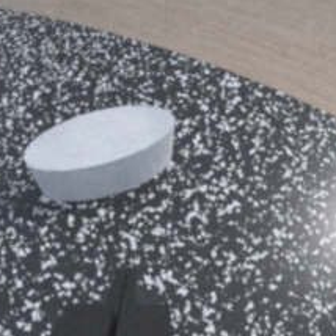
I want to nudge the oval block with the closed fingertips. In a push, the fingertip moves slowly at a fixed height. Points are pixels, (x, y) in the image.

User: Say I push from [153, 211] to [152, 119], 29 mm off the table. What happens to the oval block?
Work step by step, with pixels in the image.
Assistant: In the image, it goes mostly up.
The center of mass is at [103, 154]. Projected to the push's height, it's at [101, 148].
The push's line passes right of the center of mass.
Pushing up, right of the center of mass, turns it counterclockwise.
Answer: It slides, and turns counterclockwise by about 30° (seen from above).
